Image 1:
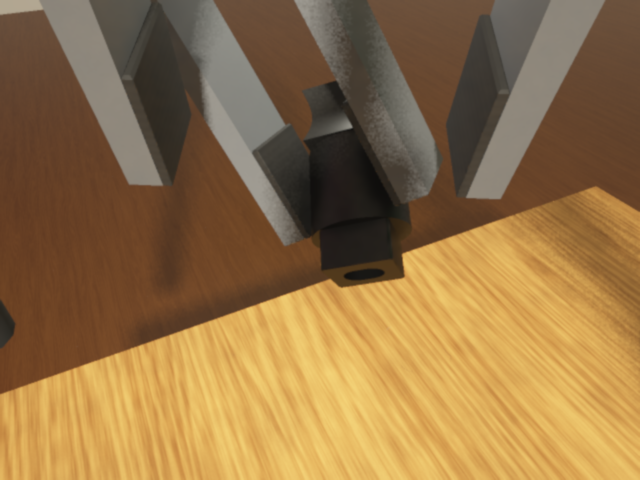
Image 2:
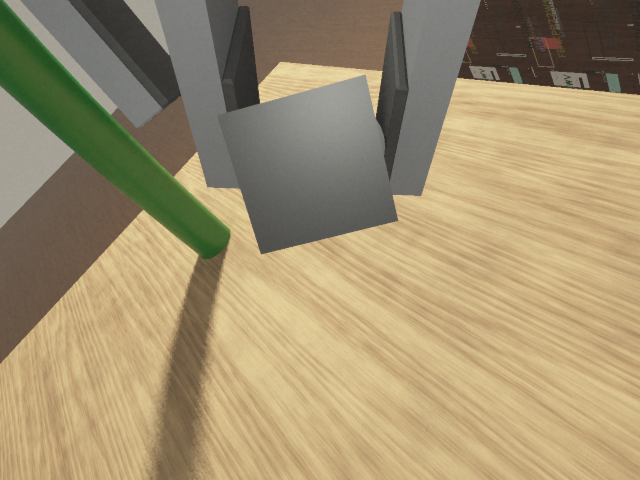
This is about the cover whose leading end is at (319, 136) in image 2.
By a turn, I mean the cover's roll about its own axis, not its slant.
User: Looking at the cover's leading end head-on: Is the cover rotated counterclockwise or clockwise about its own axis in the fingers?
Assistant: Clockwise
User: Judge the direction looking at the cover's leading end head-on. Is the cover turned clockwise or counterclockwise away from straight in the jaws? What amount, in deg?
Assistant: 17° clockwise
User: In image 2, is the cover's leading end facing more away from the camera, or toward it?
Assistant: Away
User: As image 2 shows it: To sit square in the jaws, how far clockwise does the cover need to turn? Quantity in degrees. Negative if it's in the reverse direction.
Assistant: 17
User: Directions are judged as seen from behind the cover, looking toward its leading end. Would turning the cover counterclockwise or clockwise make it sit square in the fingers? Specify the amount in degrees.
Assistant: 17° clockwise
